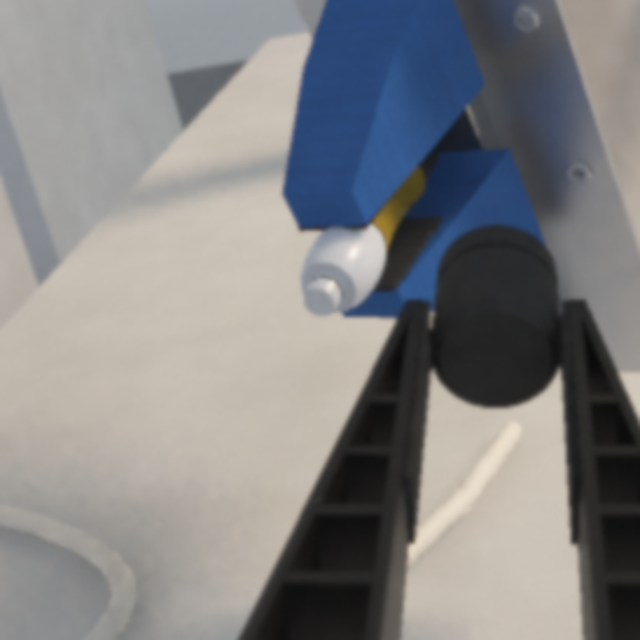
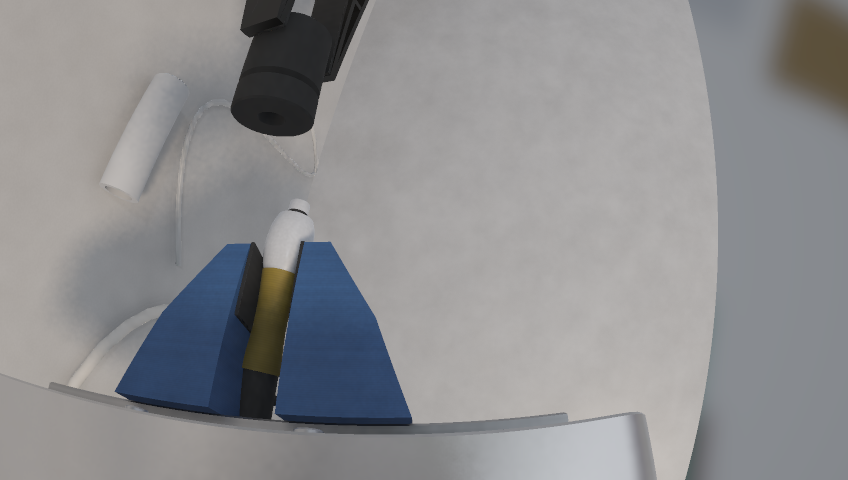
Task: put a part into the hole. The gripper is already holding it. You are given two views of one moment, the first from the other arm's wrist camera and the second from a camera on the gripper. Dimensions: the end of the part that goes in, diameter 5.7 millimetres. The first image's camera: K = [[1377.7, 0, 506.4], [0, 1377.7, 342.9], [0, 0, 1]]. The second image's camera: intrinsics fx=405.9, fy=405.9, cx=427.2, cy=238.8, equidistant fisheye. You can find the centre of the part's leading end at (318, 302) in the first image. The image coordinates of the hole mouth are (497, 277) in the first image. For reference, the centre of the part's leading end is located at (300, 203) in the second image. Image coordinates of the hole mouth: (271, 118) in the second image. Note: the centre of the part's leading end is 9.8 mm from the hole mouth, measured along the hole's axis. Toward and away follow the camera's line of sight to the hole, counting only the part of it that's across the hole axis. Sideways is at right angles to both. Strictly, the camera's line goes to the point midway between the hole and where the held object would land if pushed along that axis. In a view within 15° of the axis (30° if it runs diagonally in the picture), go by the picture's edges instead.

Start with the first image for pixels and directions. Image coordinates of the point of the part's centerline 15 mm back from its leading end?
(347, 258)
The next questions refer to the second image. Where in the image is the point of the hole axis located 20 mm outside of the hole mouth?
(252, 208)
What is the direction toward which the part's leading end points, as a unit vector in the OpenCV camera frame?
[0.12, -0.91, 0.41]
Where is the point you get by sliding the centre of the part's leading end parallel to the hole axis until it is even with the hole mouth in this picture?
(306, 170)
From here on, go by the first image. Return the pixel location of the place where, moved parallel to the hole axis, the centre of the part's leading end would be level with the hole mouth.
(311, 333)
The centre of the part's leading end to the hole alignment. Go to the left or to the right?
Right
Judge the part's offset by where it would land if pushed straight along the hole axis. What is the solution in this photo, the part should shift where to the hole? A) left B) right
B
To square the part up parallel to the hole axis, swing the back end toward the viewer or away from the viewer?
Away
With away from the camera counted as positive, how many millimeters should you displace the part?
-14.6 mm
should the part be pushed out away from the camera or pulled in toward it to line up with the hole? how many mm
pulled in toward the camera, 14.6 mm
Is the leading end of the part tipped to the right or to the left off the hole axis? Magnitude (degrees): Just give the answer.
12.2° left
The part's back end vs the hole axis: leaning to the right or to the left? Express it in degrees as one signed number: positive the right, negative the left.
12.2
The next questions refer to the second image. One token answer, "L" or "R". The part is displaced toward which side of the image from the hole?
R
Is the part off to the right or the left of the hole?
It's off to the right.
